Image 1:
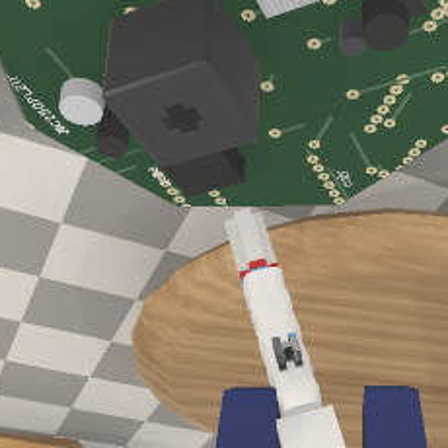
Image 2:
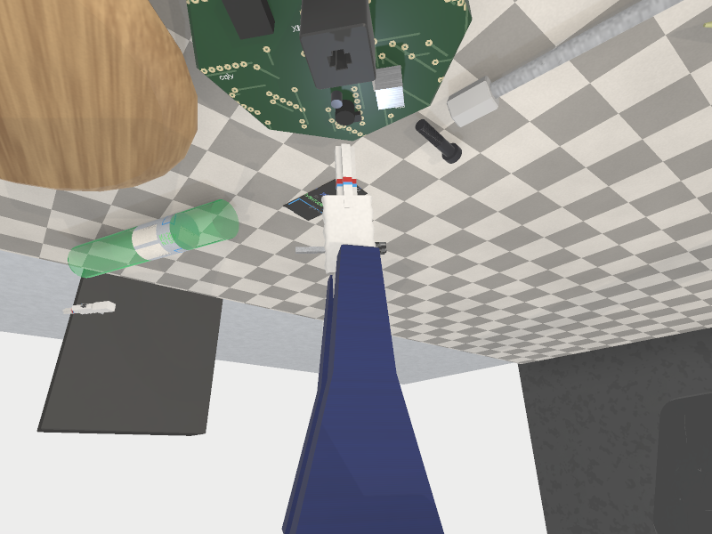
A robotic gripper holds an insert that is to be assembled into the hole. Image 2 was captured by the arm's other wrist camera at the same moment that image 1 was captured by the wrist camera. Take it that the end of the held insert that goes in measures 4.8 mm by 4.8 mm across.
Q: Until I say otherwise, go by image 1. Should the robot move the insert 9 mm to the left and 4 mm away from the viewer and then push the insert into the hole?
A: No. Swing the insert's rear end 14 degrees to the left and 8 degrees away from the viewer, pivoting on its leading end. Turn it 20 degrees anticlockwise, as seen from its rear end. Then make that move, and slide it straight in.
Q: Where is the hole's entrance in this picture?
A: (182, 119)
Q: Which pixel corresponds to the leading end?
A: (243, 221)
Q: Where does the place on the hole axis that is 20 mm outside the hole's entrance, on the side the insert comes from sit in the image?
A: (173, 239)
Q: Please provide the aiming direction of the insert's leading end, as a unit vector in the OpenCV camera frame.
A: [-0.27, -0.83, 0.49]
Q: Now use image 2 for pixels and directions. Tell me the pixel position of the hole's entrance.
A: (339, 60)
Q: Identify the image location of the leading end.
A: (344, 148)
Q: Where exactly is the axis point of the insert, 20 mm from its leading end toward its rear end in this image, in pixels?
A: (348, 226)
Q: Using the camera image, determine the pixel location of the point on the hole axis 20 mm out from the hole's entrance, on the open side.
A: (339, 121)
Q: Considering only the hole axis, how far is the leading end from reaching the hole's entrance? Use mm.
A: 19 mm
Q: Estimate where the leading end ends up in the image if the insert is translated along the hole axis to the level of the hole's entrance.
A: (344, 91)
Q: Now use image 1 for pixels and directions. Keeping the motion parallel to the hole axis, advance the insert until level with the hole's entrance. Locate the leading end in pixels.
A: (247, 104)
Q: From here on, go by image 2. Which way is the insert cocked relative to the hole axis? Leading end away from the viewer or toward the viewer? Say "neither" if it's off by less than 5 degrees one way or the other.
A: toward
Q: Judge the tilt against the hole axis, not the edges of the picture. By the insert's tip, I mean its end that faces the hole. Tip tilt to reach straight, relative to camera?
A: 15° away from the camera.
